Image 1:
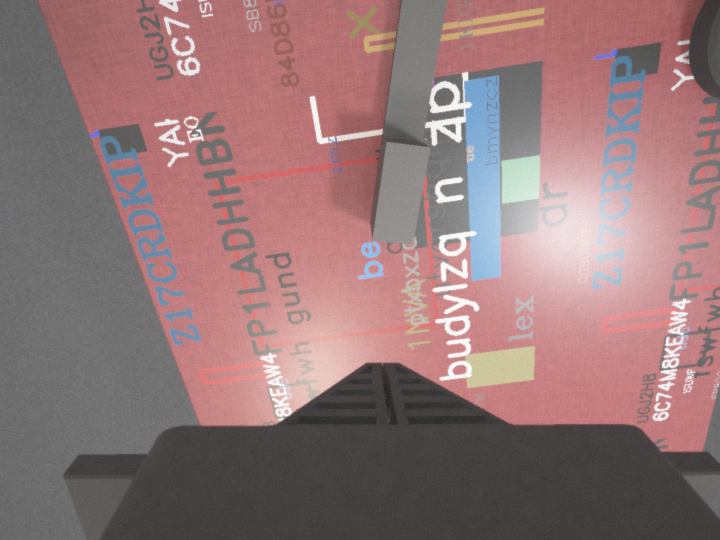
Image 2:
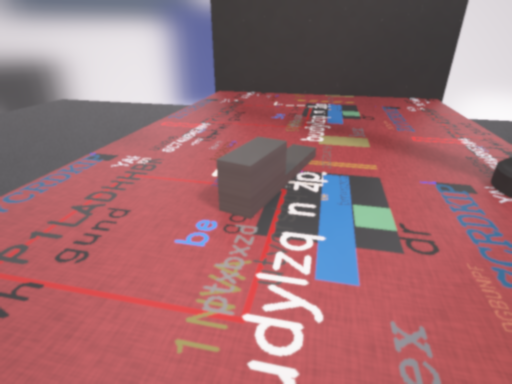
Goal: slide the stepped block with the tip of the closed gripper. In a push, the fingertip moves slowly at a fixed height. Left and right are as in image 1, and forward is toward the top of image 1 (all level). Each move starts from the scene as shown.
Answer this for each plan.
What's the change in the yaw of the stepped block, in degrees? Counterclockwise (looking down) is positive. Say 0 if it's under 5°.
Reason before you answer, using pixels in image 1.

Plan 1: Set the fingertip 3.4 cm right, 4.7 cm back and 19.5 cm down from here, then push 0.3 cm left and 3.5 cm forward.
Center of mass: (400, 160)
Path: (407, 268) to (405, 227)
The line of the push goes through the center of mass.
That leaves almost no lever to turn it.
Answer: 0

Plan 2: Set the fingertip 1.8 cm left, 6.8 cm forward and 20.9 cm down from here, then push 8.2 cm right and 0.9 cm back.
Center of mass: (400, 160)
Path: (340, 114) to (451, 127)
Looking along the push, its line passes 2.6 cm left of the center of mass.
Pushing on the left turns it clockwise.
Answer: -45

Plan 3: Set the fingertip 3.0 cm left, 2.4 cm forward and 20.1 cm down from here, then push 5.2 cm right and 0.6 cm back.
Center of mass: (400, 160)
Path: (324, 178) to (393, 187)
Looking along the push, its line passes 2.1 cm right of the center of mass.
Pushing on the right turns it counterclockwise.
Answer: 23

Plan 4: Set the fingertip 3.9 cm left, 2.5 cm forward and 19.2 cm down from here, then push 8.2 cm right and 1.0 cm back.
Center of mass: (400, 160)
Path: (311, 179) to (423, 193)
Looking along the push, its line passes 2.1 cm right of the center of mass.
Pushing on the right turns it counterclockwise.
Answer: 33
